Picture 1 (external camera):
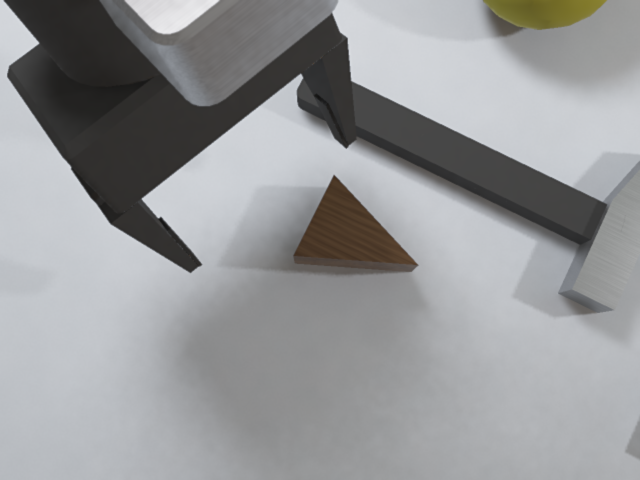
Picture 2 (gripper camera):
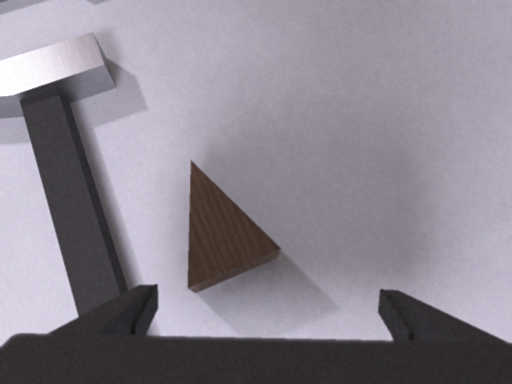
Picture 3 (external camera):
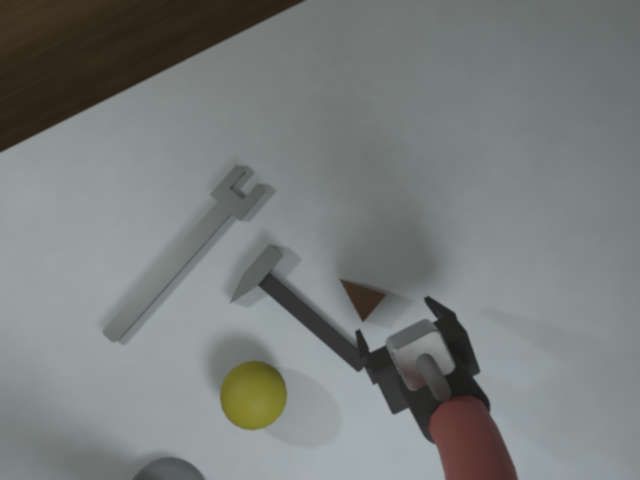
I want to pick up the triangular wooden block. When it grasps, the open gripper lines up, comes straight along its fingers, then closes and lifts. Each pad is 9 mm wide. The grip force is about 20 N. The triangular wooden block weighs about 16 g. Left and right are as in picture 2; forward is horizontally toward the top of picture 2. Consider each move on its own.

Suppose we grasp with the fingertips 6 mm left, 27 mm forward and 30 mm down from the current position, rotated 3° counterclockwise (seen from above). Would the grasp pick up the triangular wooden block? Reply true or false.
true

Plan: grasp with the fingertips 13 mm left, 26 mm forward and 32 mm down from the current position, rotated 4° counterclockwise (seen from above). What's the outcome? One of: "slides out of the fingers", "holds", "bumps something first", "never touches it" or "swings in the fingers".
holds

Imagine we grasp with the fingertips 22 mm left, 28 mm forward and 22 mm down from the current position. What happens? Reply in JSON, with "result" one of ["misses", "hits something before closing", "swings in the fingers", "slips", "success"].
{"result": "slips"}

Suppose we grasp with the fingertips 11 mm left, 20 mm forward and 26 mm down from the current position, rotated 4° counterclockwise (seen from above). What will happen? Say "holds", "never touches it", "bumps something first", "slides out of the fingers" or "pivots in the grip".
holds

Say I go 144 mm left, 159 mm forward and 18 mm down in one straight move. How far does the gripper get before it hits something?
All the way

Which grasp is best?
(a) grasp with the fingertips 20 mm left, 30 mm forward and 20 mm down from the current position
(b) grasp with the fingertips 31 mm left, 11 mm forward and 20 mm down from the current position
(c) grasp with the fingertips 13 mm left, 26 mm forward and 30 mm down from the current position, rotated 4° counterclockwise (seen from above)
(c)

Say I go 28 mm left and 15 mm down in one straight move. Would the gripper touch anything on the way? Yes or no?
No
